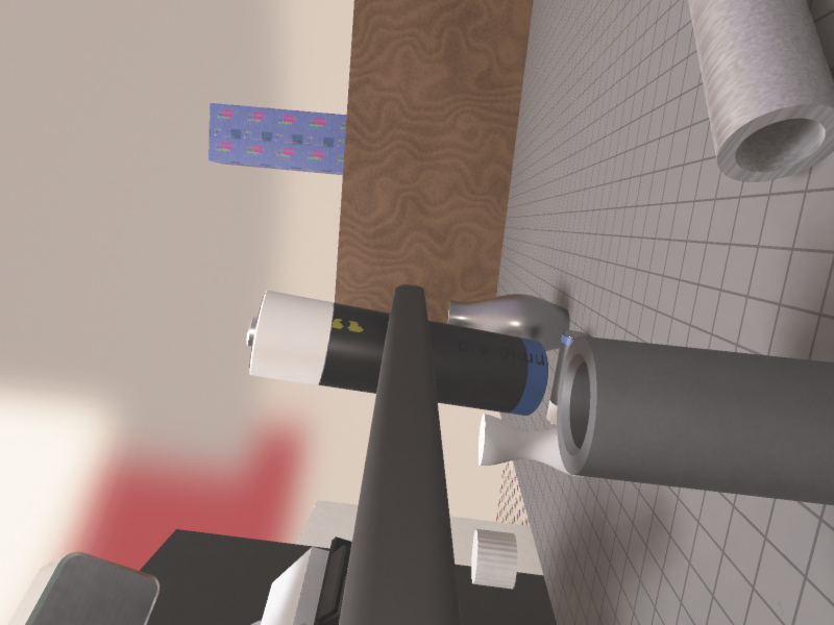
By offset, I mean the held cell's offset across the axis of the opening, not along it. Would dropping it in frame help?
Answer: Yes

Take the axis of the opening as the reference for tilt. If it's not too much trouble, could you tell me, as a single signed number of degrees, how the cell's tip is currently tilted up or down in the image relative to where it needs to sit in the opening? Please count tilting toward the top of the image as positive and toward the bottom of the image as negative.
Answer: -3°

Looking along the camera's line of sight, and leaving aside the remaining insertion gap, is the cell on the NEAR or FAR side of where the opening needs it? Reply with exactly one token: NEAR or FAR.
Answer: NEAR

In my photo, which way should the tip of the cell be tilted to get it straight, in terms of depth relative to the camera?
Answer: Toward the camera

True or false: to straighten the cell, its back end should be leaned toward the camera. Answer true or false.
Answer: false
